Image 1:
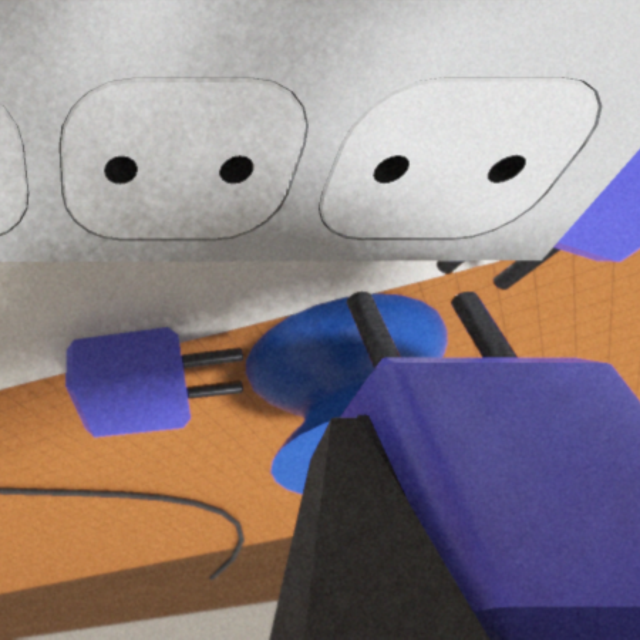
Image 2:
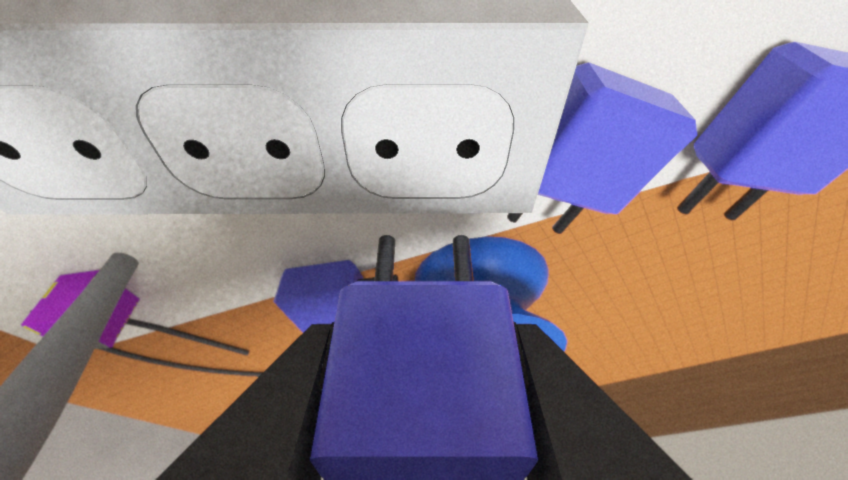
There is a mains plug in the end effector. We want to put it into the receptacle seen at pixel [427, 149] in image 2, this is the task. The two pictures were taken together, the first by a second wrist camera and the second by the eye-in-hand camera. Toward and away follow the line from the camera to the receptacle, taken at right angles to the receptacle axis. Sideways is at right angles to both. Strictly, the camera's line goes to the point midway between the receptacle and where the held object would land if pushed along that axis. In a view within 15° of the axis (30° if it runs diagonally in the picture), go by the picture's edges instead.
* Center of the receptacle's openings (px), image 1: (448, 169)
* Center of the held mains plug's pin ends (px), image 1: (410, 297)
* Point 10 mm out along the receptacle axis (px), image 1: (478, 208)
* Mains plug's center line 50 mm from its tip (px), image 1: (576, 609)
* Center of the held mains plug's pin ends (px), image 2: (424, 239)
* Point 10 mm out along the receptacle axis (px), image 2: (427, 176)
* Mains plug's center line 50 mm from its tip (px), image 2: (424, 458)
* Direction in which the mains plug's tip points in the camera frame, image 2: [0.00, -0.75, 0.66]
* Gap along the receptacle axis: 0.0096 m
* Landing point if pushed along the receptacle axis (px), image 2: (423, 213)
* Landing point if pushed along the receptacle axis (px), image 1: (390, 260)
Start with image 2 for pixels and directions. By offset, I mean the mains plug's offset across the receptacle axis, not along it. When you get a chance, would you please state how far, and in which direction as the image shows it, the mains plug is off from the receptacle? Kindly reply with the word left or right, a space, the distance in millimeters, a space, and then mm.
left 1.1 mm
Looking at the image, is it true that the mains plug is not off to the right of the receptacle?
Yes
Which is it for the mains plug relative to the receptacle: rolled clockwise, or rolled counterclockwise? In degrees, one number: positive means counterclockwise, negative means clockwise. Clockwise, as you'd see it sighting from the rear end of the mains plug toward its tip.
0
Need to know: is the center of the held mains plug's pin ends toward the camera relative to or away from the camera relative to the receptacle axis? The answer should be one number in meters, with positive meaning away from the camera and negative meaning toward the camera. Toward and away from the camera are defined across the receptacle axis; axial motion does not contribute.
0.0208
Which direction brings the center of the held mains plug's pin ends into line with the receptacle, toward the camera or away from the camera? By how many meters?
Toward, 0.0208 m
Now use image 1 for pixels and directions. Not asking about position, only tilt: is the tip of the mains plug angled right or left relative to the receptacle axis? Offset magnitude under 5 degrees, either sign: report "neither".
neither
